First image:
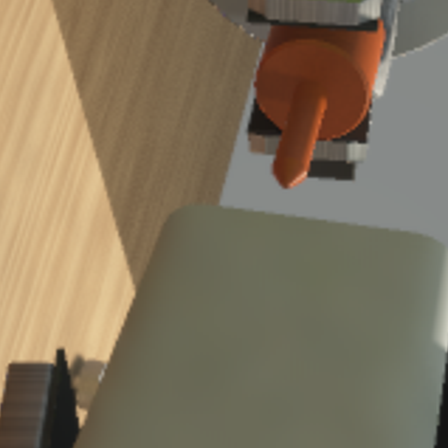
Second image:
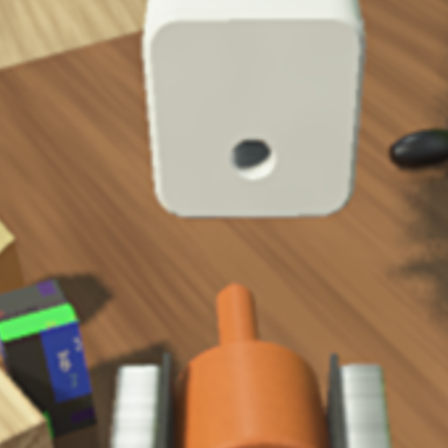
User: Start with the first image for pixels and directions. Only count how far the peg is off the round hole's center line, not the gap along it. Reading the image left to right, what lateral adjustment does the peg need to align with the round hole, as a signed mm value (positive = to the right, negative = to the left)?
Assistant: +1.4 mm
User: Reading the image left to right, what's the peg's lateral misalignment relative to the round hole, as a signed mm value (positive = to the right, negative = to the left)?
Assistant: -1.4 mm
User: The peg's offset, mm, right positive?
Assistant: -1.4 mm
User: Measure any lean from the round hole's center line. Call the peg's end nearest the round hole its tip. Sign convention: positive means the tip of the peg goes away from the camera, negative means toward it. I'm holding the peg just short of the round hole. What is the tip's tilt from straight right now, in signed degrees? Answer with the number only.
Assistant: 3
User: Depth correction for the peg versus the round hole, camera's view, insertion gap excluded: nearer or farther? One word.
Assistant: nearer
